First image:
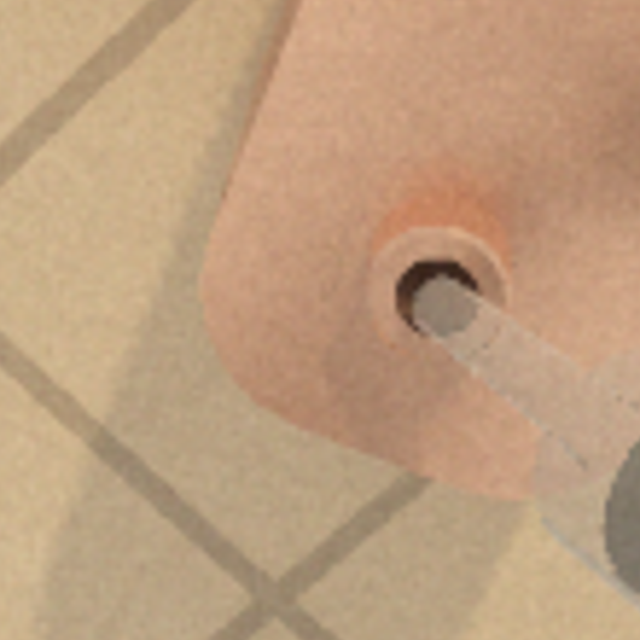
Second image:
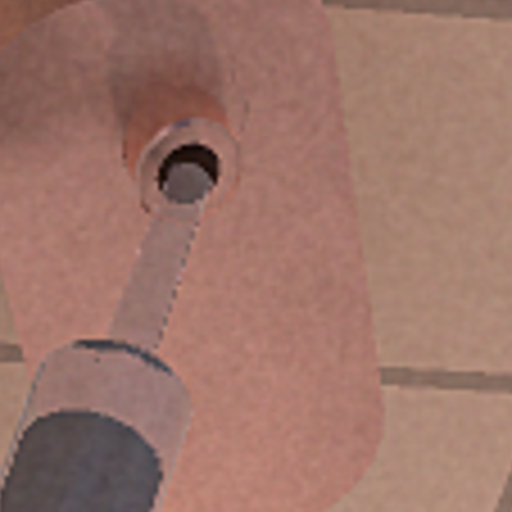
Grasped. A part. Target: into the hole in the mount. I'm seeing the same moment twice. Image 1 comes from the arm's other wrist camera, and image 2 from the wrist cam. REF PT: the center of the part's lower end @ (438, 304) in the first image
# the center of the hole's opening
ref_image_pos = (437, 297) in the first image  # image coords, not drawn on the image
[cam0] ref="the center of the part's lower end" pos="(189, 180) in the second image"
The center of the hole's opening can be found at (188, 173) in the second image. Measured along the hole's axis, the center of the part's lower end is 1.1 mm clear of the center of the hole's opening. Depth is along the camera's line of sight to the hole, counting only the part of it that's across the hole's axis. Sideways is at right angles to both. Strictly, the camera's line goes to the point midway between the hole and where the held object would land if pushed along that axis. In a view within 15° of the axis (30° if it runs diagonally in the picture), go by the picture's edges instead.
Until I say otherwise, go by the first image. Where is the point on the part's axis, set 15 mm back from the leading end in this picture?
(556, 394)
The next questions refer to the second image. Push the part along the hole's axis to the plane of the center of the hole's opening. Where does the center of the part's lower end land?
(187, 174)
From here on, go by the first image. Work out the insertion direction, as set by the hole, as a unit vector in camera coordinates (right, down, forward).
[-0.03, -0.48, 0.88]
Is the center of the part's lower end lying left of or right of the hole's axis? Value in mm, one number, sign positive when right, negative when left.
0.1
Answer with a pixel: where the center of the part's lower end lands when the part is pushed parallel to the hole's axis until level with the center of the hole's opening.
(439, 298)
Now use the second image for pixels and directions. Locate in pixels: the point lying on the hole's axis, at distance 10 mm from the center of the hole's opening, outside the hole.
(210, 232)
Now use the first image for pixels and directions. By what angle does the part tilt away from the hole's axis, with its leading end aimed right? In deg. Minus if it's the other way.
-29
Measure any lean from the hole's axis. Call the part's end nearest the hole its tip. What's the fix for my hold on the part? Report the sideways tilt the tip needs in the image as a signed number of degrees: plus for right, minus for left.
29°
